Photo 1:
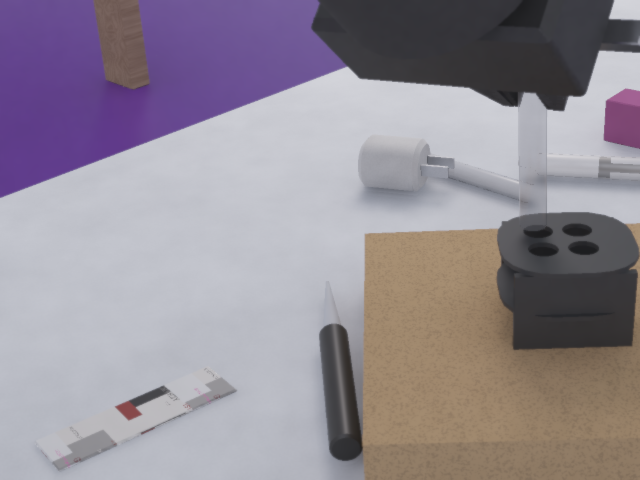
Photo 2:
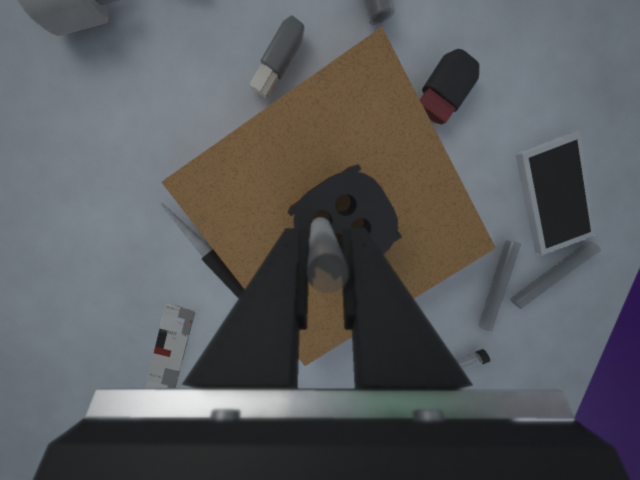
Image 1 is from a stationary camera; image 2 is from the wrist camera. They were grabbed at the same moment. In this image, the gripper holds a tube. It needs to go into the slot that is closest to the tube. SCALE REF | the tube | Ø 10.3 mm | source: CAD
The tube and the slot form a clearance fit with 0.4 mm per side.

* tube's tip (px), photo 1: [533, 225]
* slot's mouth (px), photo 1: [538, 231]
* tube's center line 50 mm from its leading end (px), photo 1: [532, 100]
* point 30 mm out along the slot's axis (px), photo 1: [540, 159]
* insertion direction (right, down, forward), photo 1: [0.06, 0.89, 0.46]
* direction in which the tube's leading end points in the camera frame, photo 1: [0.09, 0.90, 0.43]
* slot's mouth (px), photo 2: [322, 220]
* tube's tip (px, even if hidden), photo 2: [320, 227]
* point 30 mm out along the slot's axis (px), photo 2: [326, 231]
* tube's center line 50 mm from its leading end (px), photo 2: [324, 251]
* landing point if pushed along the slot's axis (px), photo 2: [320, 226]
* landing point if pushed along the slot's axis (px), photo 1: [532, 233]
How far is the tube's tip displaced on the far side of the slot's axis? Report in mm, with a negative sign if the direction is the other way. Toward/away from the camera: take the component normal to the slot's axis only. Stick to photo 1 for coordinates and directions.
-2.1
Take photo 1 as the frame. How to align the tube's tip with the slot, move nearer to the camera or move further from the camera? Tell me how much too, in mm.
further, 2.1 mm
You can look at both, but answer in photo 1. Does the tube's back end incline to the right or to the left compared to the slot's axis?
left
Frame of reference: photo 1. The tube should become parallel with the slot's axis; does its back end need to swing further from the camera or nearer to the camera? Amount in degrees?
nearer, 1 deg
